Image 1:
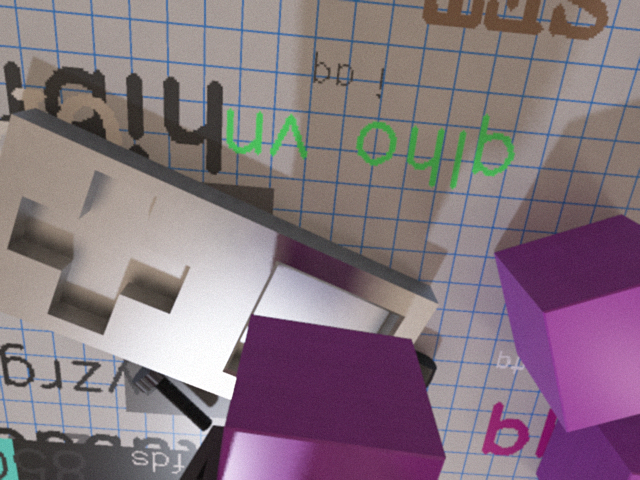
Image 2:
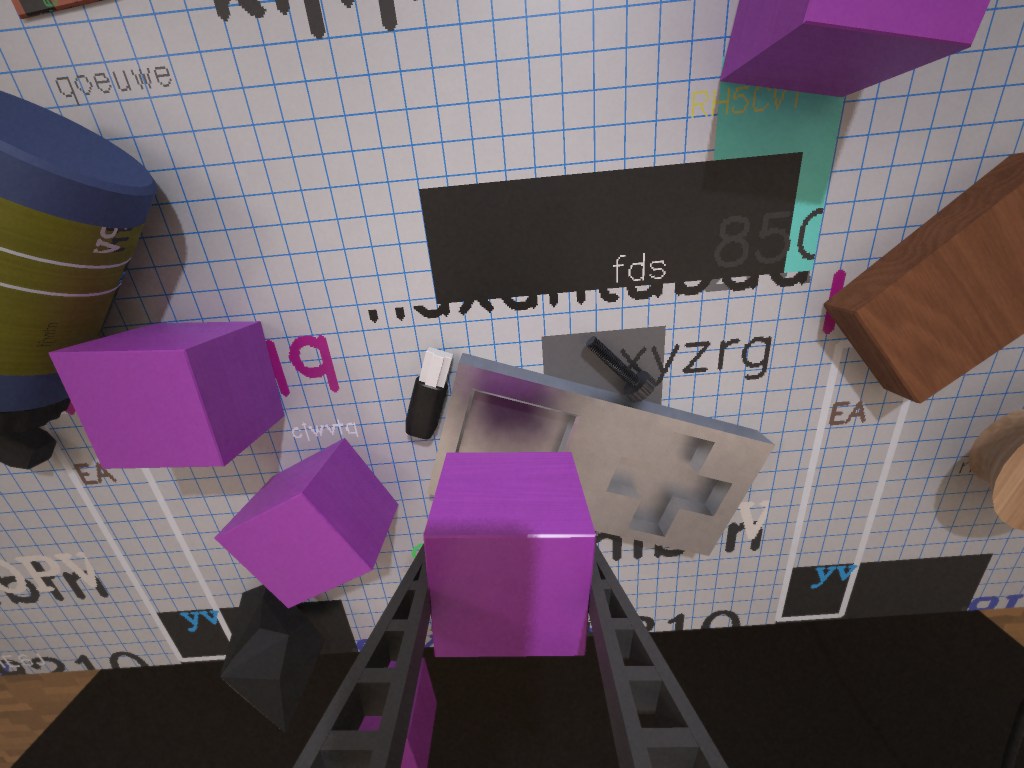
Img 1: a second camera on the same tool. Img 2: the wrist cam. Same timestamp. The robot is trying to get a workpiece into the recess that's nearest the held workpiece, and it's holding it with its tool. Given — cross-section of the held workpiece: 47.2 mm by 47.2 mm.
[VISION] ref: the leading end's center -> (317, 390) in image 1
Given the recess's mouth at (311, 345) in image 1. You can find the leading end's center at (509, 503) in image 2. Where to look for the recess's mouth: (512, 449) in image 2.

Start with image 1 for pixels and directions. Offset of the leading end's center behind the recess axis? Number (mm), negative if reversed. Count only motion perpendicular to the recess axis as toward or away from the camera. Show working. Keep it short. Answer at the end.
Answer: Image 1: leading end at (317, 390), recess at (311, 345)
Image 2: leading end at (509, 503), recess at (512, 449)
Let g be the gap along the axis, d the offset away from image 1's camera, and s the offset to the right in image 1
s ≈ 2.2 mm
In image 1 it looks 13.6 mm out along the axis: 0.55 g + 0.84 d - 0.01 s = 13.6
In image 2 it looks 21.1 mm out along the axis: 0.52 g - 0.85 d + 0.14 s = 21.1
Solving: g = 32.1 mm, d = -4.8 mm
Answer: -4.8
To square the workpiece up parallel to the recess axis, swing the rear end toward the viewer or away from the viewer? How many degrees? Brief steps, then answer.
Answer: If it were straight, the workpiece would be seen about 38° from end-on
It's seen about 39° from end-on
Its rear end leans 39 - 38 = 1° away from the viewer, so its leading end points toward the viewer
Answer: 1 deg toward
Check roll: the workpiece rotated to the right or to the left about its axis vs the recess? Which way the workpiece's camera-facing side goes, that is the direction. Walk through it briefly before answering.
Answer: Across its leading end, its midline runs from (242, 379) to (391, 401)
Matched to the recess, that would run from (248, 363) to (383, 416)
So it's rolled about 16° to the left
Answer: left
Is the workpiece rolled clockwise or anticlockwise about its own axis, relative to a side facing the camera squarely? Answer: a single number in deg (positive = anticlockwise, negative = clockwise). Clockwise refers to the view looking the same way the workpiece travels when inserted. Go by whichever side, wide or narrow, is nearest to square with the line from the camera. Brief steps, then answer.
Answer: Across its leading end, its midline runs from (242, 379) to (391, 401)
Square to the camera, that would run from (242, 389) to (393, 390)
So it's rolled about 10° clockwise
Answer: -10
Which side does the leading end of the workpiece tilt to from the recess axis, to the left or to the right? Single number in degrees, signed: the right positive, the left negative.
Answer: 0
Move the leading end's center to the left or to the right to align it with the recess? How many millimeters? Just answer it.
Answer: 2.2 mm left
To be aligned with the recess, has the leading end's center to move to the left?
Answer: yes
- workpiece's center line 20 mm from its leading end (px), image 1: (317, 439)
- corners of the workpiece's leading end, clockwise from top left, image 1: (252, 314), (409, 339), (374, 456), (234, 437)
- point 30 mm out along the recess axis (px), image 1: (310, 398)
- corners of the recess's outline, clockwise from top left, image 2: (474, 392), (576, 417), (545, 501), (451, 479)
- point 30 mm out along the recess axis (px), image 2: (512, 488)
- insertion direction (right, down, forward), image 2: [-0.01, -0.37, 0.93]
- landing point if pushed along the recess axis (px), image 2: (509, 459)
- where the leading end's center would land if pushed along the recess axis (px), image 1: (317, 333)
